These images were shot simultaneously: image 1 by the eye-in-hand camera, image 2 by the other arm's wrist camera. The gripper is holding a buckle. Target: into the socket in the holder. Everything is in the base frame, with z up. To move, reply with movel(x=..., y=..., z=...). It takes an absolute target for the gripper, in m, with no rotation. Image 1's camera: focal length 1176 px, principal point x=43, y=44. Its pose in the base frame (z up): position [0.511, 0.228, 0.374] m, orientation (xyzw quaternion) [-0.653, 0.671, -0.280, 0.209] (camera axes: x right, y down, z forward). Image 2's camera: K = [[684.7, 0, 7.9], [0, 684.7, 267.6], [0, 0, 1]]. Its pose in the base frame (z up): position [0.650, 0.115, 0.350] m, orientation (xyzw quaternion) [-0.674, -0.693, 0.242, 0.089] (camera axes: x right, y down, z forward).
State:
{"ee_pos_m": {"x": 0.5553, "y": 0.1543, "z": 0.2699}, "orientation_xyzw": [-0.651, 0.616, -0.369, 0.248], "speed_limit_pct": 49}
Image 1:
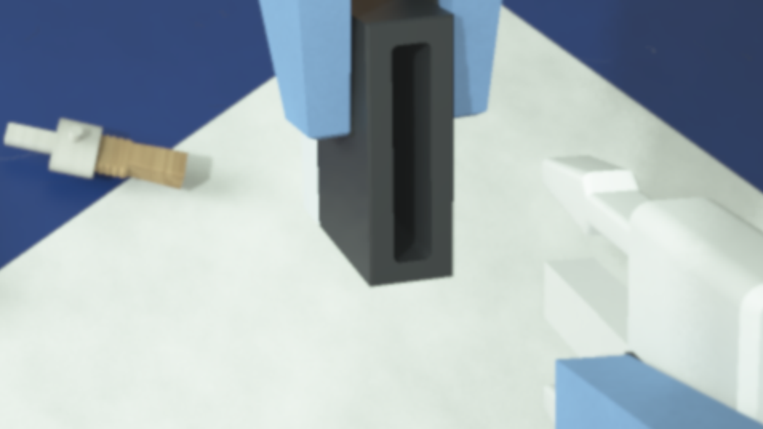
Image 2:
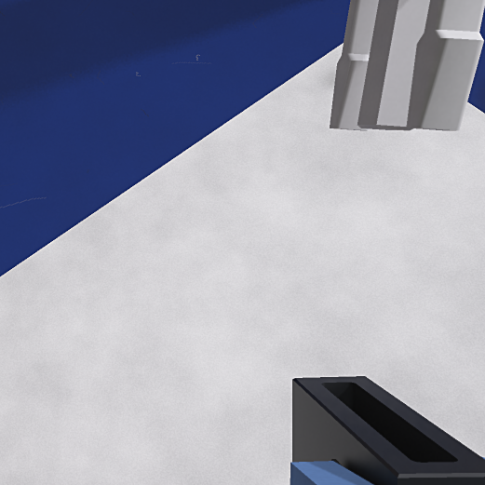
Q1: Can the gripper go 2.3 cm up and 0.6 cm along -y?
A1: movel(x=0.5553, y=0.1483, z=0.2929)
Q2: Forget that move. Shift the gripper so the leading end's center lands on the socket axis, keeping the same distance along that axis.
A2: movel(x=0.5553, y=0.1543, z=0.2699)
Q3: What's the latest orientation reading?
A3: [-0.651, 0.616, -0.369, 0.248]
